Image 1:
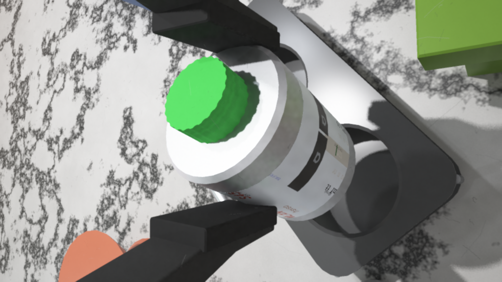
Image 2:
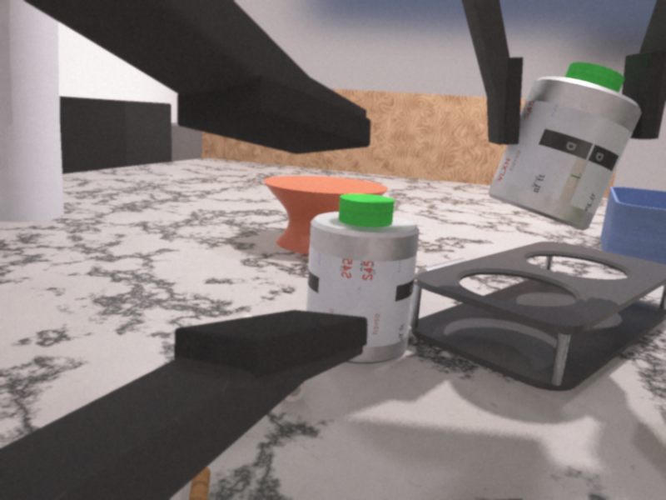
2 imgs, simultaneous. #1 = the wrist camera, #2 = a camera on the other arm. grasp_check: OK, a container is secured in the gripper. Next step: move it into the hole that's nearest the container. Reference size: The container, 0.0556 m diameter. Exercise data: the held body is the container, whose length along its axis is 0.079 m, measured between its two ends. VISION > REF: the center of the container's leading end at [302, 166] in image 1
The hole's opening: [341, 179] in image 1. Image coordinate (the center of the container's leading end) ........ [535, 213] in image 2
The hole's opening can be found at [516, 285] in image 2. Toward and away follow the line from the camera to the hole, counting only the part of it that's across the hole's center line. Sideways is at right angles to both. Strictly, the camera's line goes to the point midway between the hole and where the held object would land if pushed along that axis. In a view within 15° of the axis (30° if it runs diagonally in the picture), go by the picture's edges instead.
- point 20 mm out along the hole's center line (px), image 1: [328, 179]
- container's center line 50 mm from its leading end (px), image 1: [244, 126]
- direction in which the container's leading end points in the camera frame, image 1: [0.56, 0.37, 0.74]
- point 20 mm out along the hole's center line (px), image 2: [522, 250]
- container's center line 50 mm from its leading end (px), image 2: [573, 125]
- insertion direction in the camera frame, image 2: [-0.06, 0.97, 0.25]
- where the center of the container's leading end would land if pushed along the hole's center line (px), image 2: [523, 282]
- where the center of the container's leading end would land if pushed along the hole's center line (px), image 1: [333, 168]

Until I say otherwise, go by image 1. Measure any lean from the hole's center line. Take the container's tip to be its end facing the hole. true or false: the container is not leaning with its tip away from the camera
true

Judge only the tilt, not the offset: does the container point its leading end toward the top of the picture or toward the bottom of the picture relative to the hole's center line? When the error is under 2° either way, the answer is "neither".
down

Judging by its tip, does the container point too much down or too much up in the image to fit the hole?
down

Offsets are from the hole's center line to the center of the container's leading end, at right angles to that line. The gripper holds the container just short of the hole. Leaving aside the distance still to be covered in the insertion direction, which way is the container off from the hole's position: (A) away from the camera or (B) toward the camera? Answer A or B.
A
